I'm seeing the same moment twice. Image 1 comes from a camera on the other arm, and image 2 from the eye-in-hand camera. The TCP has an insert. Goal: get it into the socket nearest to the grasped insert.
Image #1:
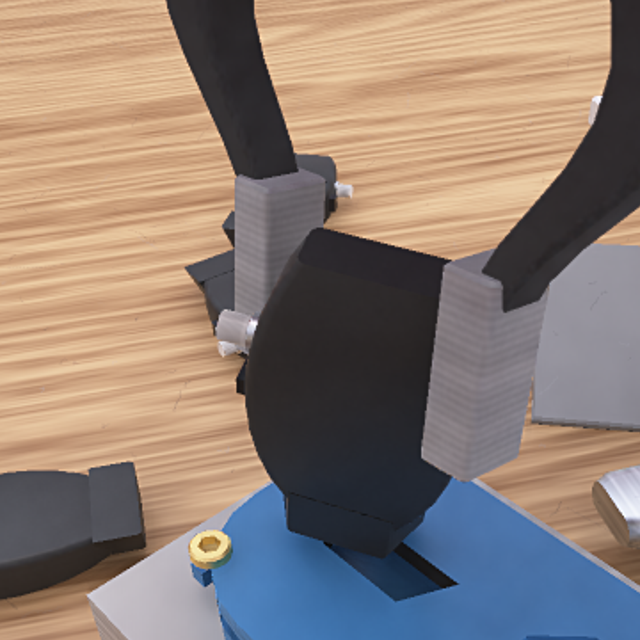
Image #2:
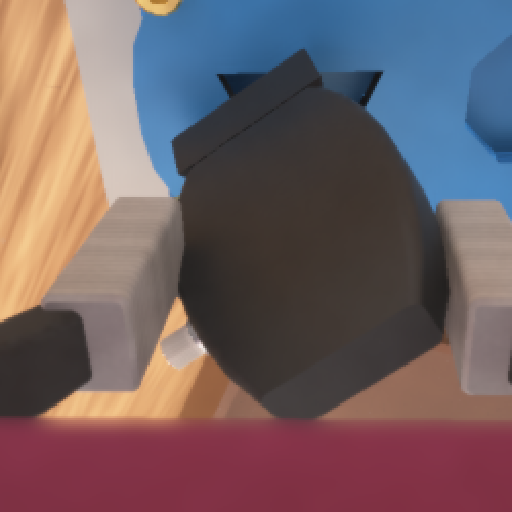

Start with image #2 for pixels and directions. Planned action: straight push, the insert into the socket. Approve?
No. Swing the insert's rear end 11 deg left, pivoting on its leading end. Twist it 31 deg clockwise, as seen from its rear end. Move the insert 7 mm right and 1 mm towards the camera. Then slide it straight in.
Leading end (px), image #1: [343, 524]
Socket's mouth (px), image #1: [380, 556]
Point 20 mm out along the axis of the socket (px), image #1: [379, 458]
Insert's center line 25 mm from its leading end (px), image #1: [357, 419]
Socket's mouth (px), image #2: [301, 101]
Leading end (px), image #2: [252, 114]
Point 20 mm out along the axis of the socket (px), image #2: [307, 169]
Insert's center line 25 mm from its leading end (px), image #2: [290, 209]
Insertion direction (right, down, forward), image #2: [-0.08, -0.62, 0.78]
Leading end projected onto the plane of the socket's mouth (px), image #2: [252, 108]
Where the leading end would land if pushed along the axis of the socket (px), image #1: [343, 534]
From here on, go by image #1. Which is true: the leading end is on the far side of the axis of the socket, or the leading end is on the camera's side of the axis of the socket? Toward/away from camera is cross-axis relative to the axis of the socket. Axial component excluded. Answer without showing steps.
Far side
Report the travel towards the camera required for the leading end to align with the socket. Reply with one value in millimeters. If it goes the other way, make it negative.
5
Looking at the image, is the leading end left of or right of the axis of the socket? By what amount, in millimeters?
5 mm left
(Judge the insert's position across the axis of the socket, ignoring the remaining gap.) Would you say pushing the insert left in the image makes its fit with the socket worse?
Yes
